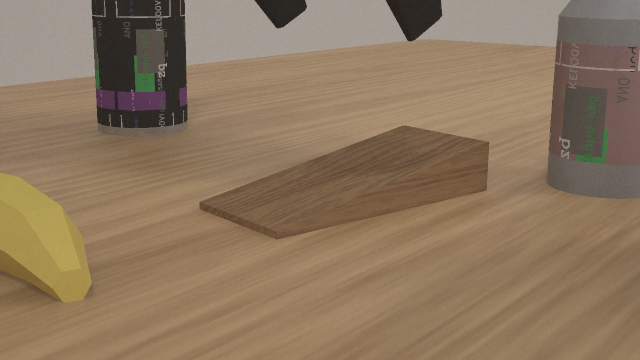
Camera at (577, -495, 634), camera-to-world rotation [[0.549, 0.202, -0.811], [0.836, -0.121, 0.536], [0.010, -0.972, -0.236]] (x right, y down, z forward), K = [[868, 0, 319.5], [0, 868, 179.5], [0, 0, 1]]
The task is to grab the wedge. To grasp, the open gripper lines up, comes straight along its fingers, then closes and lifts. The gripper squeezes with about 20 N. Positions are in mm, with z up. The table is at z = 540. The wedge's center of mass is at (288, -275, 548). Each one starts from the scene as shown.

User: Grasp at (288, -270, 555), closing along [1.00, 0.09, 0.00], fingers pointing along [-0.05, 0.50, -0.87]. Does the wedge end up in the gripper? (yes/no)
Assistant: yes

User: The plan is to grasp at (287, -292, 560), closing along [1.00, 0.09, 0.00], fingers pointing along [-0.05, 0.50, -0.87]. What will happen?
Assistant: The fingers miss it, and close on air.

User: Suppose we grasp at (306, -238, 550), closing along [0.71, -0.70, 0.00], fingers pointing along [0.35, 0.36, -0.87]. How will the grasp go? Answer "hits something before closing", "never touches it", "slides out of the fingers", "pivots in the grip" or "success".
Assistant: slides out of the fingers

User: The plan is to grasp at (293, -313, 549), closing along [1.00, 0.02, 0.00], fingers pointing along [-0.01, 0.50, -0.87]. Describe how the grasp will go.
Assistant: It's held firmly, and lifts cleanly.

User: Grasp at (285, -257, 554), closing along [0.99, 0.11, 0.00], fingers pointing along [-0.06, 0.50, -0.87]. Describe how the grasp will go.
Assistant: It's held firmly, and lifts cleanly.

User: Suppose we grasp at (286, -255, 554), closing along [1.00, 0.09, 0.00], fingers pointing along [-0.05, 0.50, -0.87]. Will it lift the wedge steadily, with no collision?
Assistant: Yes

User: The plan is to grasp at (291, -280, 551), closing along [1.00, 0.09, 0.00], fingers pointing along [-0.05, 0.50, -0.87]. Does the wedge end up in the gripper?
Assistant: Yes

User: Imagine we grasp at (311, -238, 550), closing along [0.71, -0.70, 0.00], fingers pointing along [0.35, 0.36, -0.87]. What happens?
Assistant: It slips out of the fingers as they lift.

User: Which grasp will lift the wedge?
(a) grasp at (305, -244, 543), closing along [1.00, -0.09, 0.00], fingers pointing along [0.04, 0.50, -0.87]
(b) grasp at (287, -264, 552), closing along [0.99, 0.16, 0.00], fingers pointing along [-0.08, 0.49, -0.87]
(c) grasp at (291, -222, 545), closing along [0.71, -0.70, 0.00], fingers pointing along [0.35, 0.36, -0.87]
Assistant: (b)
